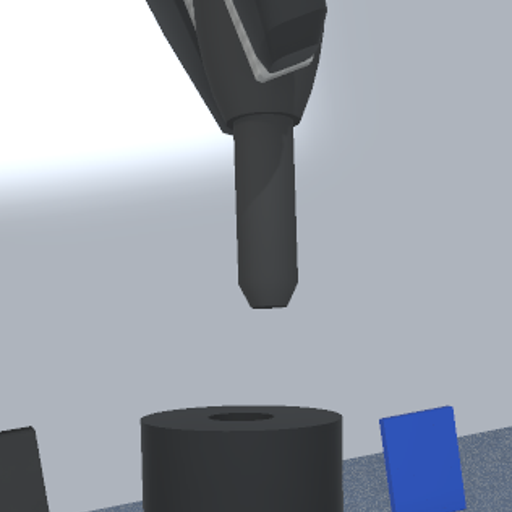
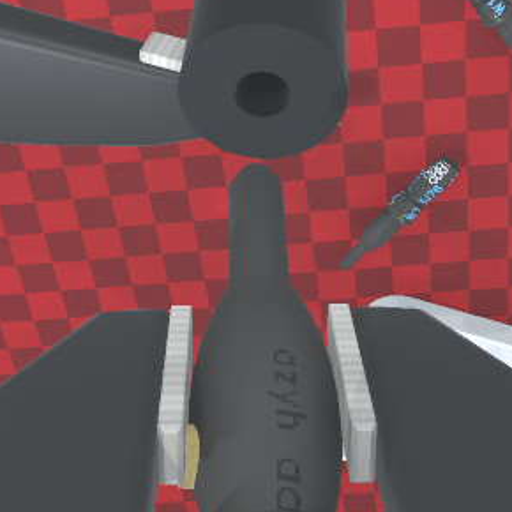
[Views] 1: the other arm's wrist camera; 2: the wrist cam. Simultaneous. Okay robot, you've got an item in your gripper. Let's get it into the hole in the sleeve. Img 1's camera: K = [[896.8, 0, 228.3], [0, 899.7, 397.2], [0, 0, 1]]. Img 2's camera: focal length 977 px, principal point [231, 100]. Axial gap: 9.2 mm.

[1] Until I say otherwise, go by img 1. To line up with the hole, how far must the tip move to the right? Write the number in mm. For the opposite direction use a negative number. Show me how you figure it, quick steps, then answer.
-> Tip at [269, 307], hole at [241, 416]
Gap along the axis ≈ 9.2 mm
Pushed straight in, it lands at [270, 415]
Its miss has a component of 29.4 px to the right
Scale that way ≈ 11.76 px/mm
Offset = 29.4 / 11.76 = 2.5 mm
Answer: -2.5
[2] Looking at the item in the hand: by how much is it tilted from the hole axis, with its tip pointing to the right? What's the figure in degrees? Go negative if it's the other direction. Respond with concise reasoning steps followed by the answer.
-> Tip at [269, 307]
10 mm back along its center line: [265, 187]
If it were straight, that would be at [267, 185]
The difference has a component of 2.0 px to the left
At about 12.0 px/mm, that's 2.0 / 12.0 = 0.2 mm
Its back end leans asin(0.2 / 10) = 1° that way, so its tip points to the right
Answer: 1
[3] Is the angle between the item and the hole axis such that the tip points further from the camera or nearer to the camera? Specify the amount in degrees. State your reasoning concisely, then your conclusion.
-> Tip at [269, 307]
10 mm back along its center line: [265, 187]
If it were straight, that would be at [267, 185]
The difference has a component of 1.3 px further from the camera
At about 1.56 px/mm, that's 1.3 / 1.56 = 0.8 mm
Its back end leans asin(0.8 / 10) = 5° that way, so its tip points nearer to the camera
Answer: Nearer, 5°
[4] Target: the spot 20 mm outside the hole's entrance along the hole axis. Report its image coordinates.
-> [237, 175]
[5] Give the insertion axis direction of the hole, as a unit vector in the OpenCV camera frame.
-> [0.02, 0.99, 0.10]
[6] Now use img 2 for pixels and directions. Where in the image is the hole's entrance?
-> [262, 94]
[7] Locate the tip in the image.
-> [255, 174]
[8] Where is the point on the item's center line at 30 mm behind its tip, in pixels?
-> [266, 462]
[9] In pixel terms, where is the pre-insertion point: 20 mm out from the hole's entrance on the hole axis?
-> [249, 239]
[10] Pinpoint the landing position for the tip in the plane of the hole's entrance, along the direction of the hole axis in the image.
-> [260, 114]
